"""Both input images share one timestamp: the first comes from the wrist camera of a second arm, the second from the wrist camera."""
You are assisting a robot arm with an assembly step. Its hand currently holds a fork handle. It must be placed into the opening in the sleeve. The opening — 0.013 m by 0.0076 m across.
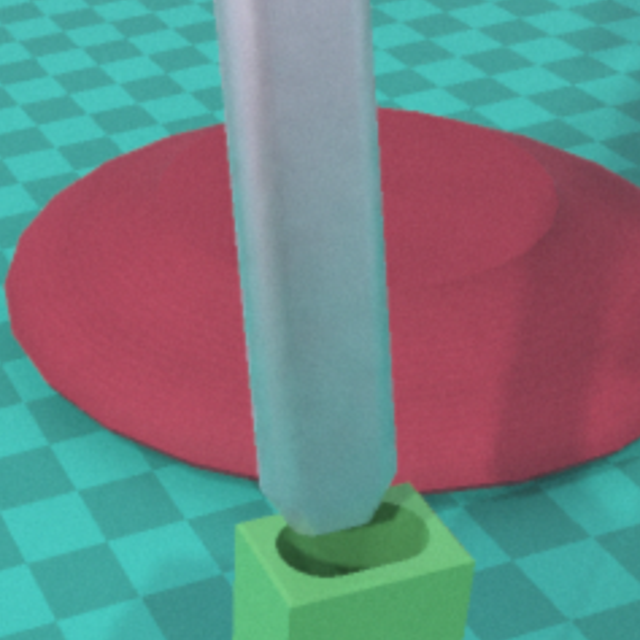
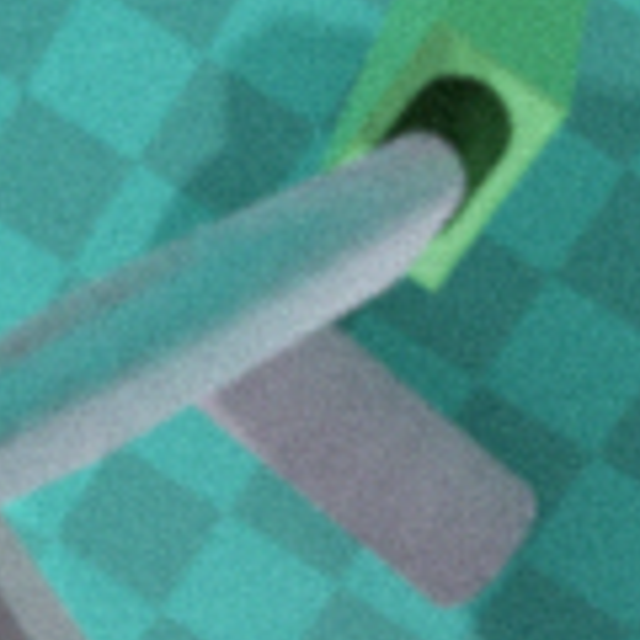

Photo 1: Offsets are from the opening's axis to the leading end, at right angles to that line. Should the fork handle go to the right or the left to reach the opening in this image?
The right

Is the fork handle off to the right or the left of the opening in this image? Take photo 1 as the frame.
The left

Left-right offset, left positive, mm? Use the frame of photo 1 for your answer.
2 mm

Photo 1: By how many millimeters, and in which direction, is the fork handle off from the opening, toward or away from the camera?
1 mm toward the camera

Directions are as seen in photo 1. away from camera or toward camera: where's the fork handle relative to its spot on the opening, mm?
toward camera, 1 mm

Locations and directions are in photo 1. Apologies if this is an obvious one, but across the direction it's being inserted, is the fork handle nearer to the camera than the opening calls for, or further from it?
nearer

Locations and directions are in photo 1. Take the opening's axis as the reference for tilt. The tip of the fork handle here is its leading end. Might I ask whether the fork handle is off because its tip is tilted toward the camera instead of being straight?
Yes

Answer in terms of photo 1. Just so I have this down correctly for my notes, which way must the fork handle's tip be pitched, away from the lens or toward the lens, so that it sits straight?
Away

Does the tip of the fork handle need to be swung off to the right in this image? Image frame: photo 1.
No.

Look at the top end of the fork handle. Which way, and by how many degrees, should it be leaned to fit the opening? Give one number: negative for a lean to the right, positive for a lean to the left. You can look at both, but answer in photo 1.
-7.6°
